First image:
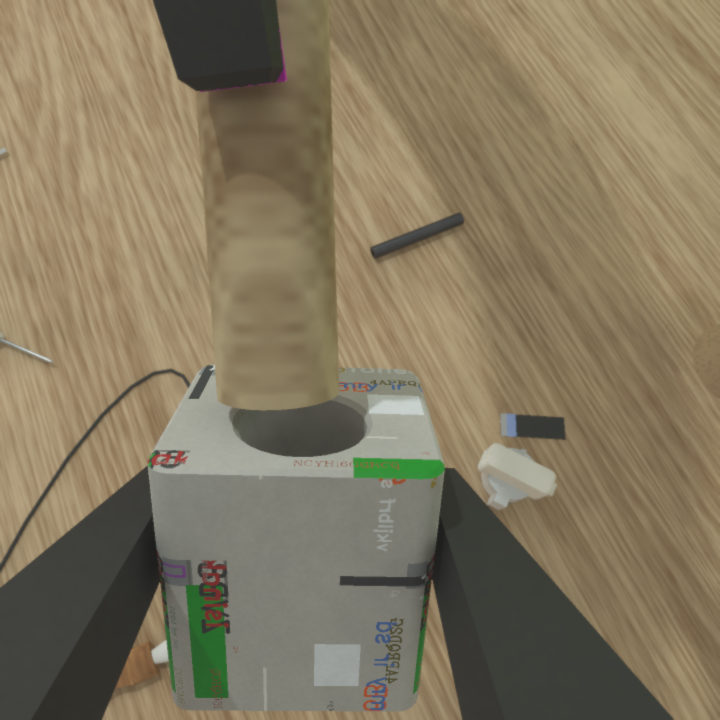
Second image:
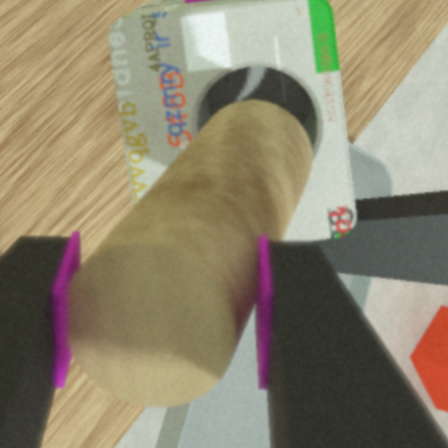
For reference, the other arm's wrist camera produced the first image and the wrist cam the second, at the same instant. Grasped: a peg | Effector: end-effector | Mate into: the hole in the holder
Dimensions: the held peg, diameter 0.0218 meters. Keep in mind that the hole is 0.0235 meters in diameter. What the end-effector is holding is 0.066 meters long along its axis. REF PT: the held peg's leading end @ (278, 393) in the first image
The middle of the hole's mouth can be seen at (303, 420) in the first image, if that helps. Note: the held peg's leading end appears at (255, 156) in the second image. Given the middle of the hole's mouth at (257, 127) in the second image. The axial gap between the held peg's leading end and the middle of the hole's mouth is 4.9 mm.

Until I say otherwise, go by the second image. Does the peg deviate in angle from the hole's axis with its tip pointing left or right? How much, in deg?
right, 10°
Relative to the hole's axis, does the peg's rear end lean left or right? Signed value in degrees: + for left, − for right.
10
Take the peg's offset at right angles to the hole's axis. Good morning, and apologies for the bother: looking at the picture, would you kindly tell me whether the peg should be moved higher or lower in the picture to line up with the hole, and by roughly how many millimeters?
Higher, by 4.5 mm
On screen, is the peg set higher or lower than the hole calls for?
lower
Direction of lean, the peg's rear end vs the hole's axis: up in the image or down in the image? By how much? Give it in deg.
down, 5°
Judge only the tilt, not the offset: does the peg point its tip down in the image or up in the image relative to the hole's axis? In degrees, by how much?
up, 5°
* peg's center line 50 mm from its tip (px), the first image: (264, 97)
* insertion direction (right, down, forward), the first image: [-0.05, 0.93, 0.38]
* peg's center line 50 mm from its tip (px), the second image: (182, 271)
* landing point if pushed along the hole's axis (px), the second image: (255, 150)
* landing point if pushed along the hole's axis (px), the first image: (279, 417)
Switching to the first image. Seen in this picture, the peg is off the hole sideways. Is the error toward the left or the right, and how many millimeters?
Toward the left, 4.4 mm
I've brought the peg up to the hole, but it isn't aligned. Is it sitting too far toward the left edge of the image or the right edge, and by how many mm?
The left edge, 4.4 mm
